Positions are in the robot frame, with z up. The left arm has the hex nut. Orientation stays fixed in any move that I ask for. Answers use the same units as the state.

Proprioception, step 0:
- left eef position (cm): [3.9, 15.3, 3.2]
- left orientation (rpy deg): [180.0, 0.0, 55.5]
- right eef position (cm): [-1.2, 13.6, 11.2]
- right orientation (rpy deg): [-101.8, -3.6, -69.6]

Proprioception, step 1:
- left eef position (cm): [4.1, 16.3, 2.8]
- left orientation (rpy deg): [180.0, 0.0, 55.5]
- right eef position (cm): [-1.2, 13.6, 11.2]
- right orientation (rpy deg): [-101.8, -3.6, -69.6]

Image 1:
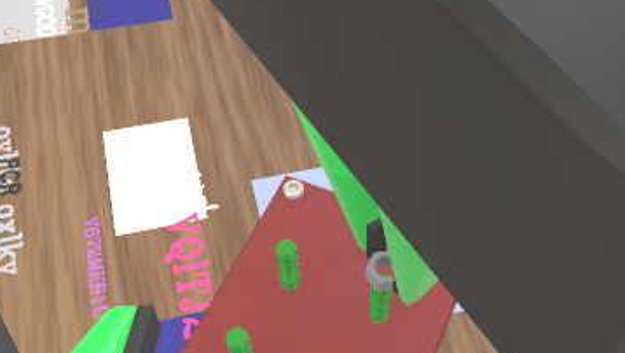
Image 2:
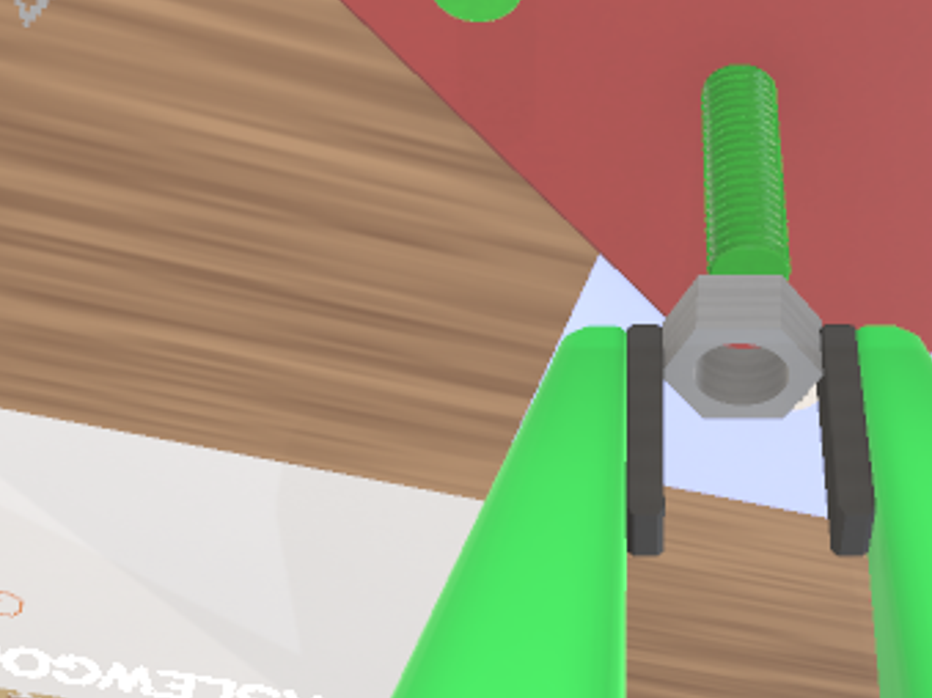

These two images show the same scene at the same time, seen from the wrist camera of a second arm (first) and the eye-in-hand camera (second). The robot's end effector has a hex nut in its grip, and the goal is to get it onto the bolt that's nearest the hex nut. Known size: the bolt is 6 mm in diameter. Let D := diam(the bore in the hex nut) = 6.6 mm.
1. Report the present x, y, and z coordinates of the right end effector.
[-1.2, 13.6, 11.2]

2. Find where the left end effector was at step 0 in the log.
[3.9, 15.3, 3.2]

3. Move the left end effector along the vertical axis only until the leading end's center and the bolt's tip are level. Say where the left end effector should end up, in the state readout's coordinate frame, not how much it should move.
[4.1, 16.3, 2.4]

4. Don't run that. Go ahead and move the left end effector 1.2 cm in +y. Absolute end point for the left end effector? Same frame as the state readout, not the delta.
[4.1, 17.5, 2.8]
